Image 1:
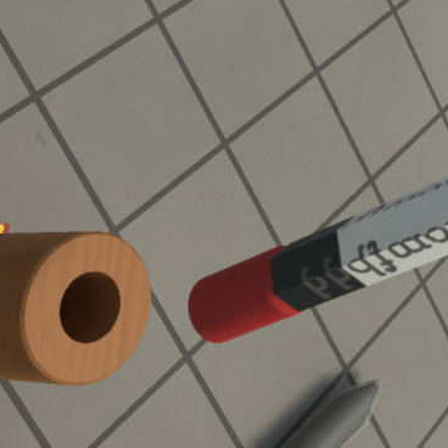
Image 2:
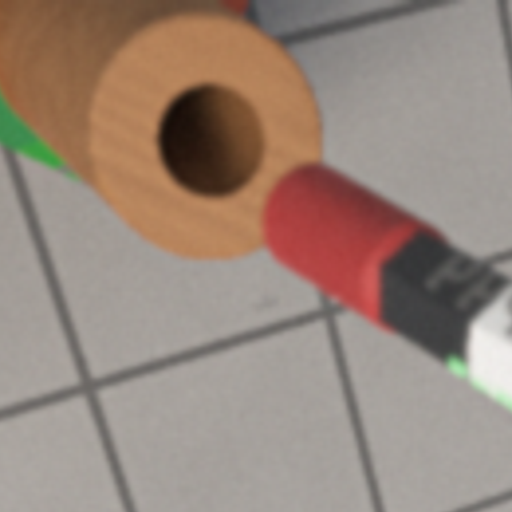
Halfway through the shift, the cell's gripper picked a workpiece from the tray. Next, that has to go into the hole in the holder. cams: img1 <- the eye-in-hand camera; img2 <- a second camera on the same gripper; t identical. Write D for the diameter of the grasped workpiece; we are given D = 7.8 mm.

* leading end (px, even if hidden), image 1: [209, 311]
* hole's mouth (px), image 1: [90, 307]
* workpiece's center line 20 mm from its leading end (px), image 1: [331, 262]
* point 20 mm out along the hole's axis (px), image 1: [197, 310]
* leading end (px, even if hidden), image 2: [300, 212]
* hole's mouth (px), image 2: [211, 142]
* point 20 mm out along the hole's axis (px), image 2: [292, 205]
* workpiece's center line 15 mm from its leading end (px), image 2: [424, 288]
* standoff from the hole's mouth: 22.1 mm
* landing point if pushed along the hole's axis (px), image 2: [210, 141]
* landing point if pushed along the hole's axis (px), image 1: [90, 307]
